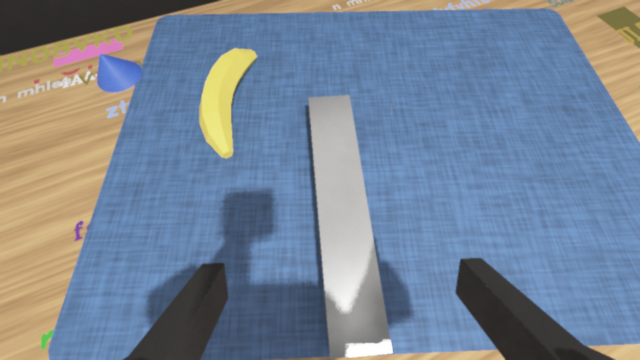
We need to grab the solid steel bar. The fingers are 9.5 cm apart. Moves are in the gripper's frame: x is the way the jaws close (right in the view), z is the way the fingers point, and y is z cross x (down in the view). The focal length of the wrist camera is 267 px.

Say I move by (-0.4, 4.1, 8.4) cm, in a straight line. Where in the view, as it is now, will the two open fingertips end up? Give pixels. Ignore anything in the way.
(262, 257) and (388, 255)

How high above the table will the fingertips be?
1.0 cm

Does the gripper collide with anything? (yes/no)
no

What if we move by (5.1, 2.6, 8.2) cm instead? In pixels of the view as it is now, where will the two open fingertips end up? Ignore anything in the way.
(335, 239) and (464, 237)

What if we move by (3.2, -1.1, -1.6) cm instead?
(303, 282) and (577, 276)

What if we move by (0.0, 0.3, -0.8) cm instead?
(221, 301) and (466, 295)

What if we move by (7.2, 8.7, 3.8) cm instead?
(373, 358) and (521, 354)

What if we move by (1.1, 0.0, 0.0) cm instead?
(254, 280) and (484, 276)

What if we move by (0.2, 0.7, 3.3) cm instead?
(251, 253) and (427, 250)

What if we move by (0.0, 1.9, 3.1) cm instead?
(249, 275) and (424, 272)

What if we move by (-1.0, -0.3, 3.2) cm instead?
(226, 237) and (407, 233)
